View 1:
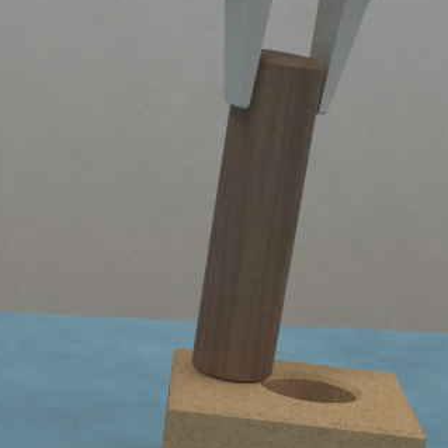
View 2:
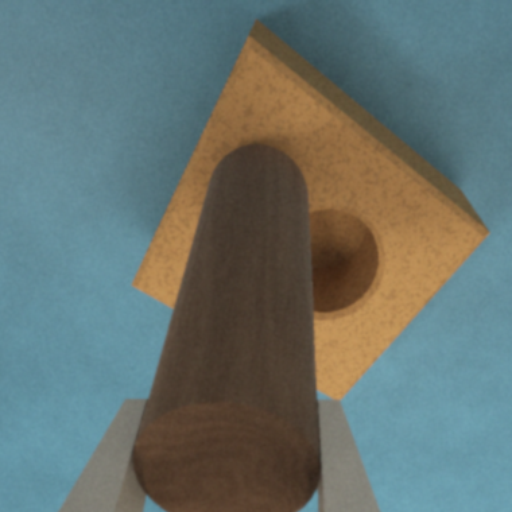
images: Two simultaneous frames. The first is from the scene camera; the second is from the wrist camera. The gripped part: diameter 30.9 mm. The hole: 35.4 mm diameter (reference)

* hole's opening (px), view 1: (310, 387)
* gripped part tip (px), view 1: (231, 371)
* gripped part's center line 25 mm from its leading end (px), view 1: (241, 308)
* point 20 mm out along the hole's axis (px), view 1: (318, 336)
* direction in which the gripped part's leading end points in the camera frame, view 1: [-0.17, 0.93, 0.32]
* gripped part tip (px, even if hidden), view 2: (258, 198)
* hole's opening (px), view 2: (326, 266)
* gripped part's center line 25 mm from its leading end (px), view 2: (254, 233)
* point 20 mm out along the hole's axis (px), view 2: (329, 294)
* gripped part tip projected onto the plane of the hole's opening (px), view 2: (258, 197)
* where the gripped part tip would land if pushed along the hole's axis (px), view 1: (230, 373)

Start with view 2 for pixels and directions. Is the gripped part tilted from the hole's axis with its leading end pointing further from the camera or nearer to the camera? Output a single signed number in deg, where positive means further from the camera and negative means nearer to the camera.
-3.0

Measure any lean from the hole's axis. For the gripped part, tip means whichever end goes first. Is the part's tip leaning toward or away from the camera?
It's leaning toward the camera.

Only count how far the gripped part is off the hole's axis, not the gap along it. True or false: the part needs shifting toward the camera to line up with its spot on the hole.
False

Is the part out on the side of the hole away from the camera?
No

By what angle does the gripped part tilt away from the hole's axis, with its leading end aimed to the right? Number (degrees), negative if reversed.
+0.4

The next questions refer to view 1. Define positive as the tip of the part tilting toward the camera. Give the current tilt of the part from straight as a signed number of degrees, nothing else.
-2.6

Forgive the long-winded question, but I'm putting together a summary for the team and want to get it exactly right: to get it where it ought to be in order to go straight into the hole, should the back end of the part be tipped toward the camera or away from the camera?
Away
